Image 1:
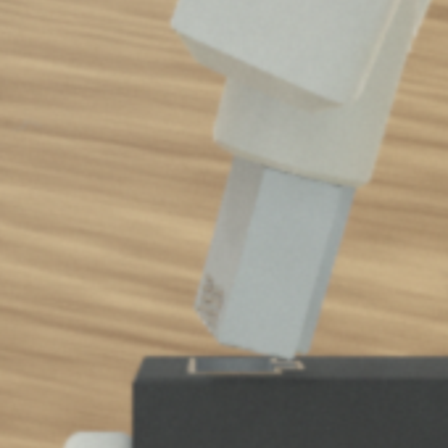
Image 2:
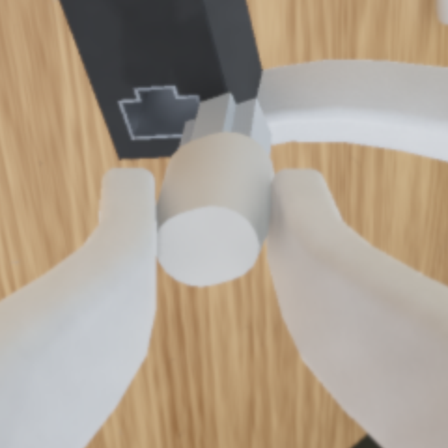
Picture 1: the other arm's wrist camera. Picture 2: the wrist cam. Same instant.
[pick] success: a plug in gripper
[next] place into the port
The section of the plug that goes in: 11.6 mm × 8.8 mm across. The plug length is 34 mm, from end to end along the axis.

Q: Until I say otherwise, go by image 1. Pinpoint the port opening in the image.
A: [233, 365]

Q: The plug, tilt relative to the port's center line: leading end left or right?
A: left

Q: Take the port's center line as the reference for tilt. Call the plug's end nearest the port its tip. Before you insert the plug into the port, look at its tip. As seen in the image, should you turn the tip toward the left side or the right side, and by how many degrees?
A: The right side, 15 degrees

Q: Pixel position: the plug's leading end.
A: [240, 334]

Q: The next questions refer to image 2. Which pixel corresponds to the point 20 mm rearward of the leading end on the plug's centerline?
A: [217, 191]

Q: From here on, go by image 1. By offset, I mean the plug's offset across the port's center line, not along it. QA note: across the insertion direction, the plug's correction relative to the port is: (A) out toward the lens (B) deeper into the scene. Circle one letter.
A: B

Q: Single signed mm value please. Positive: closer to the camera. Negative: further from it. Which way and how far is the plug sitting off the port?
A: 11.4

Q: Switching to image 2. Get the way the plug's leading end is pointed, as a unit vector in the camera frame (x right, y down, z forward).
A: [0.16, -0.50, 0.85]

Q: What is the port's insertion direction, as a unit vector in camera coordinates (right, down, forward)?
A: [0.22, -0.71, 0.66]

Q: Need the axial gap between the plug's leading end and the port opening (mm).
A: 3.8

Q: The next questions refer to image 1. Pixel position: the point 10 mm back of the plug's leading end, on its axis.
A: [272, 222]

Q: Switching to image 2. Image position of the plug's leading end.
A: [229, 127]

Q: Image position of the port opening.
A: [164, 117]

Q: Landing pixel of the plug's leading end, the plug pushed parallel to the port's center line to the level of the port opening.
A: [232, 111]

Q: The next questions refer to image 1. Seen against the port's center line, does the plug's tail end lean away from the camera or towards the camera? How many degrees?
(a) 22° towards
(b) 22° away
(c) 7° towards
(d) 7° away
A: c

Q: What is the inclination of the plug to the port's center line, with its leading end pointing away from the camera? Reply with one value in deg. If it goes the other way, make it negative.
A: 7

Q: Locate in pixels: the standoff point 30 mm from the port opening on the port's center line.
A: [234, 35]

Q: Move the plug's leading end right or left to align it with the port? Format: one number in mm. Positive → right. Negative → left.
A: -0.6

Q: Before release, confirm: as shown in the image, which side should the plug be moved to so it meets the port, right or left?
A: Left

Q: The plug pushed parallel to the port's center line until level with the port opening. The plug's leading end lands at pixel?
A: [240, 378]

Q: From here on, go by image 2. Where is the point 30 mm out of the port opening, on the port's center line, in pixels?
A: [122, 257]

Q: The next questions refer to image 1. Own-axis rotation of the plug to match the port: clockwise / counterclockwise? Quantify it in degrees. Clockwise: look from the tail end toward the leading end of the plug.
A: 12° clockwise

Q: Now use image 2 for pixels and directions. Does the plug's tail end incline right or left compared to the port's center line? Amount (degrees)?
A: 0°
